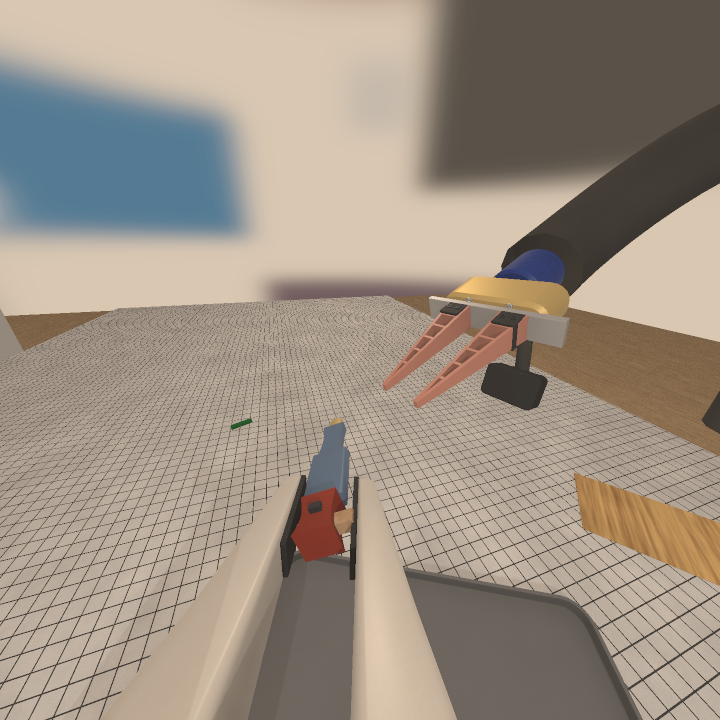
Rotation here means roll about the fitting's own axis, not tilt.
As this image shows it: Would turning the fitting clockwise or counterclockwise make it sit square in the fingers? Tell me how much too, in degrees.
Clockwise, 21°
